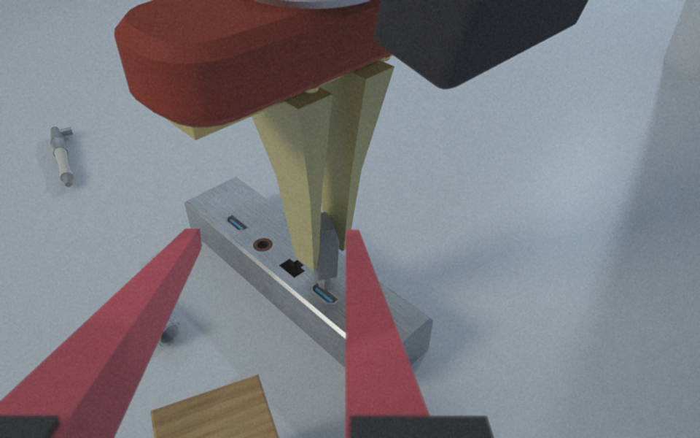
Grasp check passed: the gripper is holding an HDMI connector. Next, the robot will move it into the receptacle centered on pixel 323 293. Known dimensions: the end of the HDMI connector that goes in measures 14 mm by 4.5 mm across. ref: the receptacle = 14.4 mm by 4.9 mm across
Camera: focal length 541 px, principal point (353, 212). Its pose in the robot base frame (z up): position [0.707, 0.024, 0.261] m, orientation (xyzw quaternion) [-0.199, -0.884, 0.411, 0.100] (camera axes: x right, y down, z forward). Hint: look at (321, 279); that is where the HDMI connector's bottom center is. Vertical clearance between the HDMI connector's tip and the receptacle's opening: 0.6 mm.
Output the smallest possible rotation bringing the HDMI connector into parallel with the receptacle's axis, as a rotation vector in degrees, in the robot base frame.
[-2, 4, 0]
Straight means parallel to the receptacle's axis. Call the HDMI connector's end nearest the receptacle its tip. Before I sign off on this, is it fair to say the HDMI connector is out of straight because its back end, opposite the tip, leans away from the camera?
Yes
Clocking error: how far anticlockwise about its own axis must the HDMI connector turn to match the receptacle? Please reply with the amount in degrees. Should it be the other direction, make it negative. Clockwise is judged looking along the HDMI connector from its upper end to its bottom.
26.2
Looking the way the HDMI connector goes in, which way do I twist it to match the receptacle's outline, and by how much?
Counterclockwise, 26.2°
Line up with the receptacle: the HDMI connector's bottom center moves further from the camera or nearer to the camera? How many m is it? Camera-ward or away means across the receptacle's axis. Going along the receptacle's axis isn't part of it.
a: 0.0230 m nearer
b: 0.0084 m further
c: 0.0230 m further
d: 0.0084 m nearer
d
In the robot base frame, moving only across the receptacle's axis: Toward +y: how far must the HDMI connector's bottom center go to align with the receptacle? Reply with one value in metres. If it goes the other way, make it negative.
0.0082
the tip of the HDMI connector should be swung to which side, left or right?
right
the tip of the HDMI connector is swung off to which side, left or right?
left
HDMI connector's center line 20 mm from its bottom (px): (322, 248)
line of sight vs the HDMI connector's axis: 46.7 degrees
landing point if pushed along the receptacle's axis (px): (321, 280)
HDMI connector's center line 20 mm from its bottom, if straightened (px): (320, 249)
